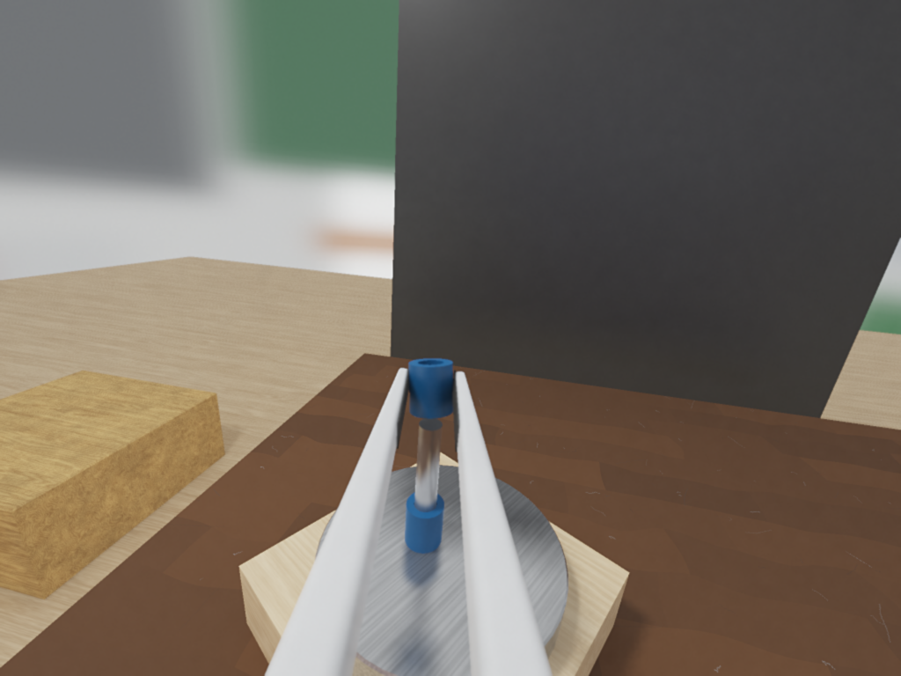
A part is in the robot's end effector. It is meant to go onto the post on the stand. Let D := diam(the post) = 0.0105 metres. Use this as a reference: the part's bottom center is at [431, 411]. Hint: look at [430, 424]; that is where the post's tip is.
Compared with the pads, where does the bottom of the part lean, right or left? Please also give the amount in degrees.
4.3° right
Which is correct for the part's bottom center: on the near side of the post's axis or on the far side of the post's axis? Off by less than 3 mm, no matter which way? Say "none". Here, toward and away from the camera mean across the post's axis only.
Near side
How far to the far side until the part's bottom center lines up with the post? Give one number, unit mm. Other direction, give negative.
3.9
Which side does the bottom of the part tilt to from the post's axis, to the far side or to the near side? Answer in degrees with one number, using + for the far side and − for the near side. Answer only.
-11.6
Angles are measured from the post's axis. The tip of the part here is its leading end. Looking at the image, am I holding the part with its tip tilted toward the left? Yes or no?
No
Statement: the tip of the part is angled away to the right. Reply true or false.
true
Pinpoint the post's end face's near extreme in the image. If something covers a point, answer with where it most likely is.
[430, 430]
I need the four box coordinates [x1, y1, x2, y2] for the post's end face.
[418, 417, 442, 430]
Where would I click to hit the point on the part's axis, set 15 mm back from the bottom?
[431, 377]
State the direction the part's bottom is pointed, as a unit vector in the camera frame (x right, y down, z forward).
[0.01, 0.99, 0.13]
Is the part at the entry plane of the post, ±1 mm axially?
No
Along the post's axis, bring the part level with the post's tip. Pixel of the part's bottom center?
[430, 428]
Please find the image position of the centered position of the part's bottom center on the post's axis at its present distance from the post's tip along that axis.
[431, 407]
